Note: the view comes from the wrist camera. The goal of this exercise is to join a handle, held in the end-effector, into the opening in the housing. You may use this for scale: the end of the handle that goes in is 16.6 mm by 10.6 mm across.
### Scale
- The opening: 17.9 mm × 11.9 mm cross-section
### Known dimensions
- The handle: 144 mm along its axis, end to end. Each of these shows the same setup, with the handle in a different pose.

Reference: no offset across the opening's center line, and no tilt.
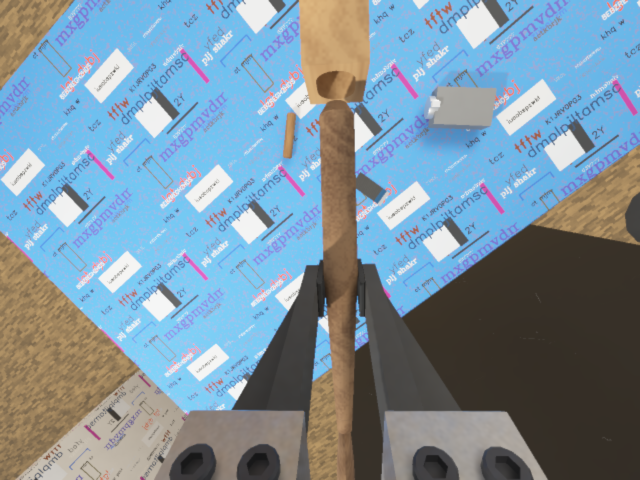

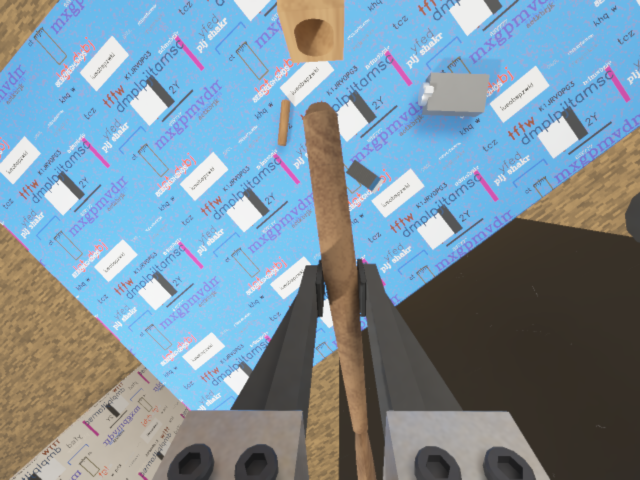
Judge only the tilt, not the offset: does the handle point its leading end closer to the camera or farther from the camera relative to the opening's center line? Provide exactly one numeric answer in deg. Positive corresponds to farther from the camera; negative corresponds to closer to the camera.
+1

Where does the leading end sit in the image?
[319, 108]

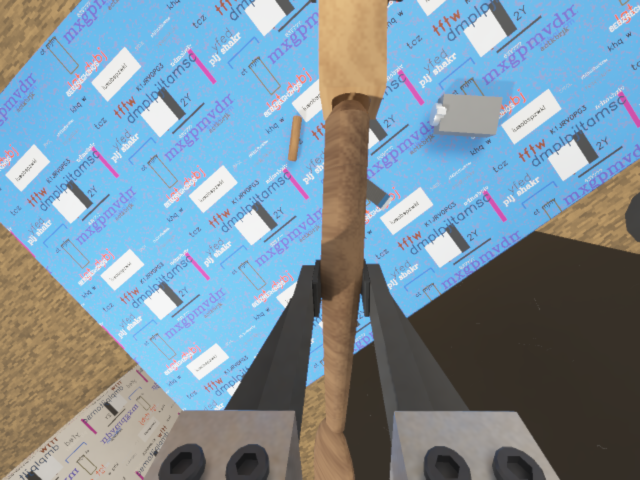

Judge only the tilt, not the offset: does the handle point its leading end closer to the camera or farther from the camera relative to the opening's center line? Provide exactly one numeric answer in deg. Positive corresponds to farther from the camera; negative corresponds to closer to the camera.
0

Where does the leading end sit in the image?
[347, 106]

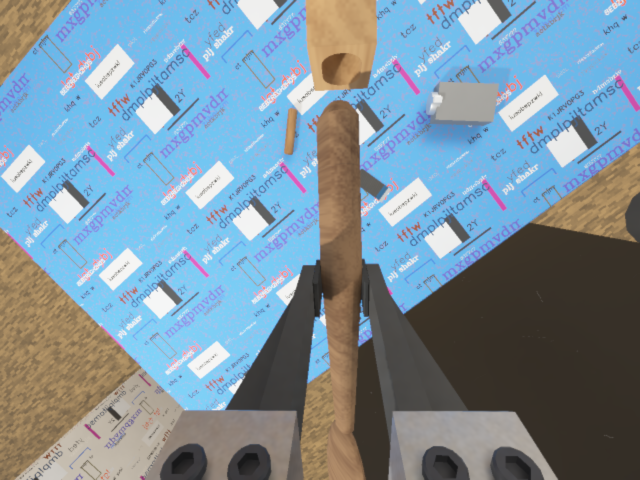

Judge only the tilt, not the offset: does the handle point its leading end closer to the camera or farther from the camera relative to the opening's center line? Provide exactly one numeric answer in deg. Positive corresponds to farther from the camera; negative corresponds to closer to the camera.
0

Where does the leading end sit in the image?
[336, 107]

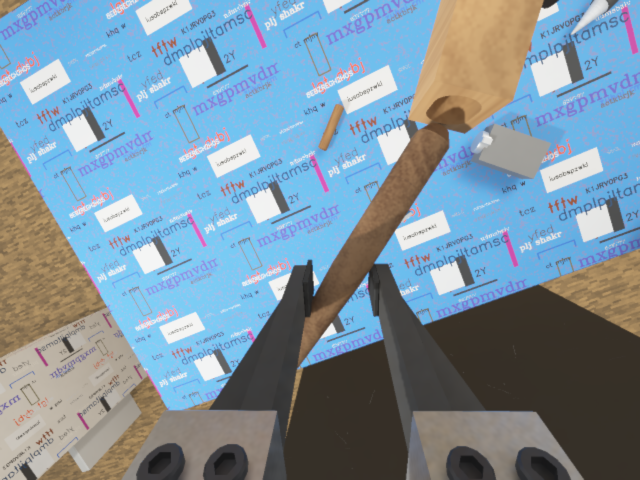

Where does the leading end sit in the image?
[437, 131]
